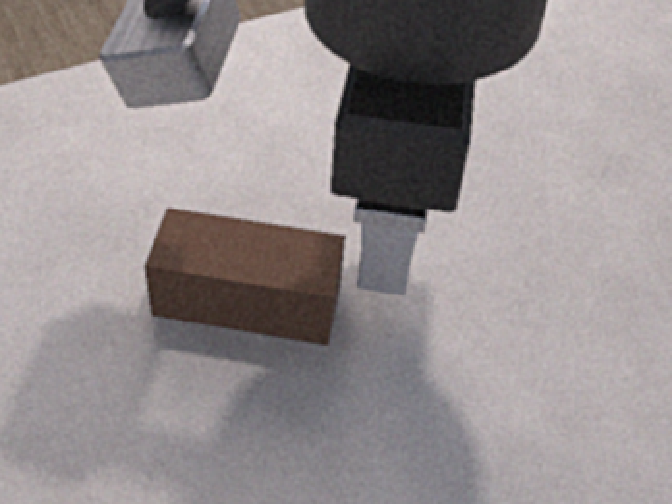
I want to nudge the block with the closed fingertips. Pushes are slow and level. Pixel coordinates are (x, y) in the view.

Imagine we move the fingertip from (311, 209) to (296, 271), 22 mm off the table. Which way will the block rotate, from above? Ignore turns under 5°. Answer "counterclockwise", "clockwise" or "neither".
clockwise
